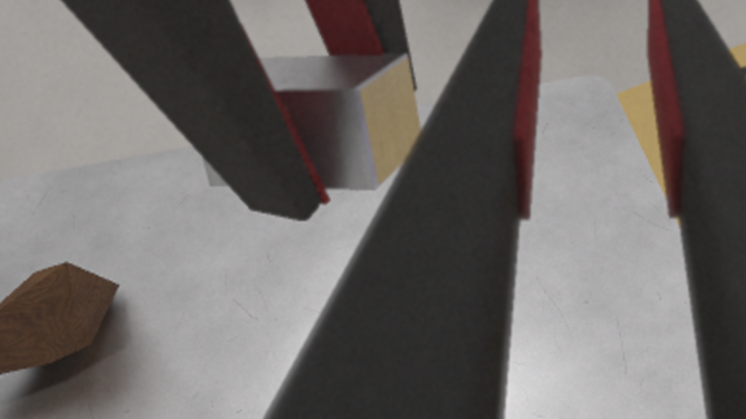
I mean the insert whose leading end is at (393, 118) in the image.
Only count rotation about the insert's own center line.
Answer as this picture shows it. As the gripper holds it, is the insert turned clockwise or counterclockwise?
clockwise

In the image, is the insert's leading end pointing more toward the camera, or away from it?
toward

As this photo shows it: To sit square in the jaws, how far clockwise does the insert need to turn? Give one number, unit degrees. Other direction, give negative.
-18

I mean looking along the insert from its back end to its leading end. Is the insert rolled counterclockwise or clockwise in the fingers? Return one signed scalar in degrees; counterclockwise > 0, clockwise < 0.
18
